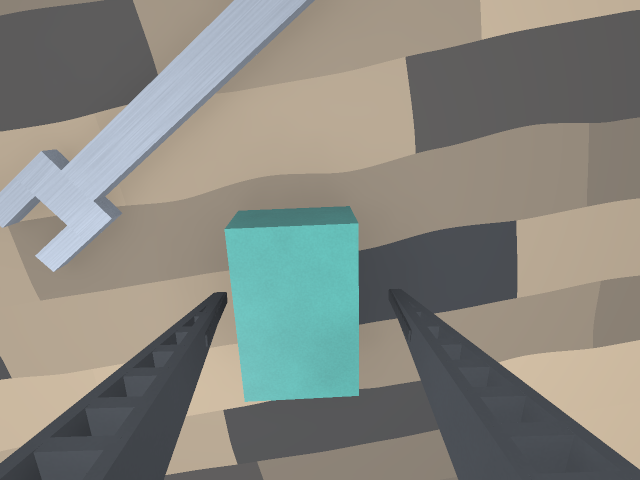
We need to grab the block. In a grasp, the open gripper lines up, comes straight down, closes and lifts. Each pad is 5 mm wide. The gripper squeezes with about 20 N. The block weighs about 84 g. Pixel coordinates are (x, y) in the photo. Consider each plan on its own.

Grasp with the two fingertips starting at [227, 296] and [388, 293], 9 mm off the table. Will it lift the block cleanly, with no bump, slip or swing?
Yes.

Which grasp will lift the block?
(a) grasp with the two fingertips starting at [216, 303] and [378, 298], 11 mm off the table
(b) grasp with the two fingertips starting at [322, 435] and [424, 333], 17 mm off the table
(a)

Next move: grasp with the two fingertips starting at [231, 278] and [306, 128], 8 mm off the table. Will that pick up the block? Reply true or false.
false

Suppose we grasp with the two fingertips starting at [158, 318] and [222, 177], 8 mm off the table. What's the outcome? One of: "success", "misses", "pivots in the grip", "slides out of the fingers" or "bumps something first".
misses

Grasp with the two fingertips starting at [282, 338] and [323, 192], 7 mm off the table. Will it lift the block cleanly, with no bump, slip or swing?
No

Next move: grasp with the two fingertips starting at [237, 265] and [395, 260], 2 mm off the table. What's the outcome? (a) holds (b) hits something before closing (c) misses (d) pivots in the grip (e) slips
a

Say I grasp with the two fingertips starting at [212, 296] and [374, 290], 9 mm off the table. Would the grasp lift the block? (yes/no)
yes

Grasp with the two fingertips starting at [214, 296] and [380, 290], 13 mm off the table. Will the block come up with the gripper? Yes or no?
Yes

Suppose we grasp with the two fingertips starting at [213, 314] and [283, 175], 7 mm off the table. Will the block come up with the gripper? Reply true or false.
false

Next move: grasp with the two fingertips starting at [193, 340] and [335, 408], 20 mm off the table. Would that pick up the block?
No

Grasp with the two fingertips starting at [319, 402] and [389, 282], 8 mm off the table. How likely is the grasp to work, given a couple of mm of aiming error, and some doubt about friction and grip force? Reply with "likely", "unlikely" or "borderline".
unlikely

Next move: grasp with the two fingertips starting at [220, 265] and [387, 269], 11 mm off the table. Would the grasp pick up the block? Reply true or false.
true
